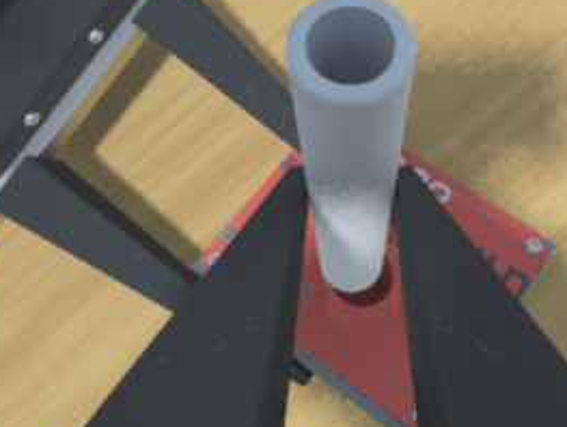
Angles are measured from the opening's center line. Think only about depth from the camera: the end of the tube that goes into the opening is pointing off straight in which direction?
Away from the camera
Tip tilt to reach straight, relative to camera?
5° toward the camera.
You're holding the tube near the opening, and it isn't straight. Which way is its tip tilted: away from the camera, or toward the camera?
away
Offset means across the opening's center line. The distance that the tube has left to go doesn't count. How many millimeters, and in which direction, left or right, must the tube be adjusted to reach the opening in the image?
3.3 mm, right
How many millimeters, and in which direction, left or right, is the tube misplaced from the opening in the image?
3.3 mm, left
